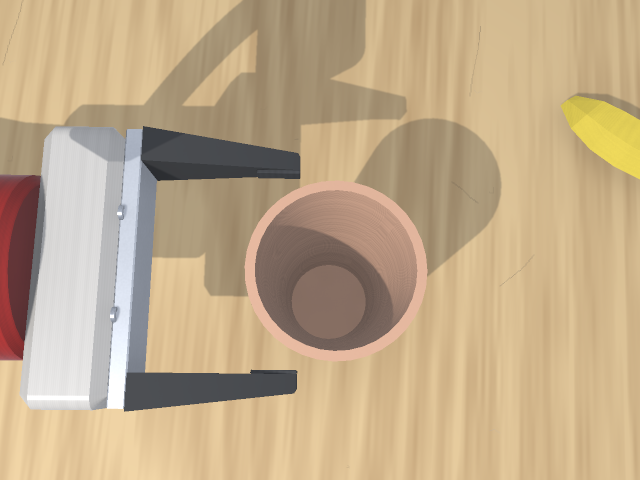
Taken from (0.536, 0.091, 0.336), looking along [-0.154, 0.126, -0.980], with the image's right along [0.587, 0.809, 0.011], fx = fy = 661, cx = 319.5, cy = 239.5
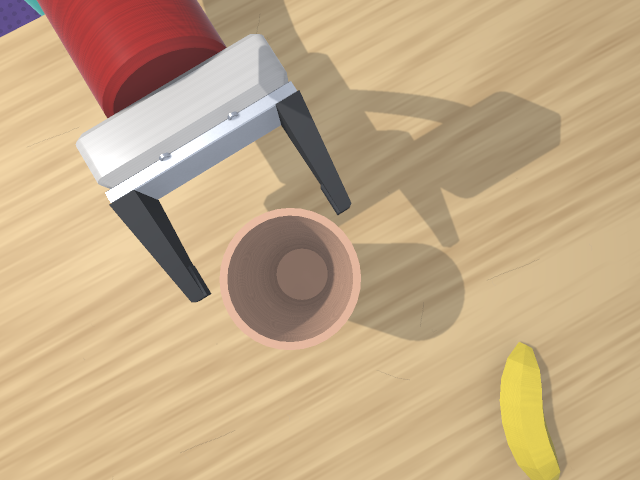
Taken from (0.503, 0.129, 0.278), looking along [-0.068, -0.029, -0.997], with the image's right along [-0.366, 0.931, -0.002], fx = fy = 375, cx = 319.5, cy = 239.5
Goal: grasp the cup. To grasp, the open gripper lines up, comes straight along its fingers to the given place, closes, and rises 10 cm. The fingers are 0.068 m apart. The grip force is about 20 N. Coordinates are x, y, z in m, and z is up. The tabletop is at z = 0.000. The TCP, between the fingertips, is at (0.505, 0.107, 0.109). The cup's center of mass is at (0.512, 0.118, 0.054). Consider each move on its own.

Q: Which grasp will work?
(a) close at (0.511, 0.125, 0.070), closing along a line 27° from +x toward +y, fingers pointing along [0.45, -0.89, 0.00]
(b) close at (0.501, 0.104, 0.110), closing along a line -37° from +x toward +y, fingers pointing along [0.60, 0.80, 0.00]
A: (a)
